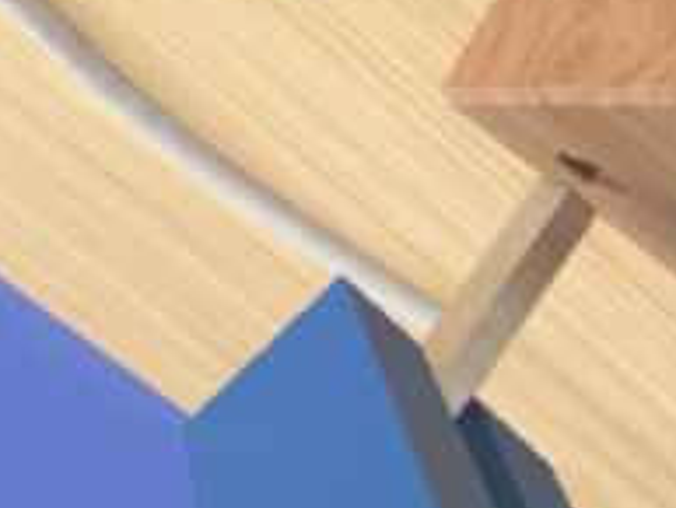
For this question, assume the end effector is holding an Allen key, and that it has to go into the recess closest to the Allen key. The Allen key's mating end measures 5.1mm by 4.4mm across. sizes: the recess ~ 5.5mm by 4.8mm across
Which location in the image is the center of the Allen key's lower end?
[567, 199]
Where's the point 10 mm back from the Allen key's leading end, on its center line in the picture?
[485, 316]
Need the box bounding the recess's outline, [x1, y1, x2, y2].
[558, 154, 625, 198]
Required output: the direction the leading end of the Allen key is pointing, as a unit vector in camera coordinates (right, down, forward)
[0.60, -0.75, 0.28]
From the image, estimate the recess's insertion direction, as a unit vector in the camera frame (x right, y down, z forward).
[0.54, -0.82, 0.18]
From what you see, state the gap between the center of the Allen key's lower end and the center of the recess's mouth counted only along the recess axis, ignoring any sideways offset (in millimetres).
2.6
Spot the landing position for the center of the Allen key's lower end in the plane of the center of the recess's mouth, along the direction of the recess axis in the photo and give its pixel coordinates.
[586, 166]
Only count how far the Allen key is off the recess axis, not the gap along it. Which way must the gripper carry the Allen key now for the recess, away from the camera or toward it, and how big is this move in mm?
Away from the camera, 1.6 mm.
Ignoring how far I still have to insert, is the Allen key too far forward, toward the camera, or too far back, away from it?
It's too far forward.
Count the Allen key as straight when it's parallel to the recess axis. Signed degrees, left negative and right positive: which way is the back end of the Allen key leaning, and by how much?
-4°
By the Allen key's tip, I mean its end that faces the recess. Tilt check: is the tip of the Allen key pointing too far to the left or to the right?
right
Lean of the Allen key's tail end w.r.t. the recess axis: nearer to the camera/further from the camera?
Nearer
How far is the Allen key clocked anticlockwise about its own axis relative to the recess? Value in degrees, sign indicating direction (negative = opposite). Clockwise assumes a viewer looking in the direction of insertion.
0
